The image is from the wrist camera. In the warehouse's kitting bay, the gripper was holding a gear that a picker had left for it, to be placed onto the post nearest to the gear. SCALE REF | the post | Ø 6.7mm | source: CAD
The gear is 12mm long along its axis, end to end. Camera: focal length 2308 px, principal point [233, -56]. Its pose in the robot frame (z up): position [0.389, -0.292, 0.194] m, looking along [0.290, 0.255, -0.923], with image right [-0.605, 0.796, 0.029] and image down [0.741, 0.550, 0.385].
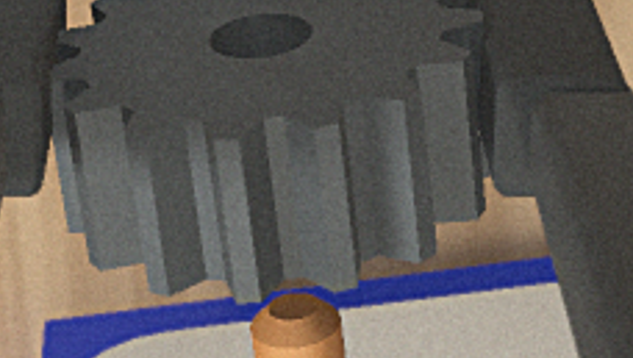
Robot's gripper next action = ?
It's lined up and straight, so push it straight on.
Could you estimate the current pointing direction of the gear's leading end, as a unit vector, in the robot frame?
[0.72, 0.70, 0.01]
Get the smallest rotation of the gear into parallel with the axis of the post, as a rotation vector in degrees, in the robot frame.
[0, 0, 0]
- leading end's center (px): [280, 187]
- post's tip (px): [293, 306]
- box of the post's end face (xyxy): [267, 292, 318, 320]
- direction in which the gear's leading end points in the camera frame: [0.12, 0.92, 0.38]
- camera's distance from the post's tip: 17.1 cm
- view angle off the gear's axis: 62°
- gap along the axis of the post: 10 mm
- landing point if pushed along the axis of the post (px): [296, 306]
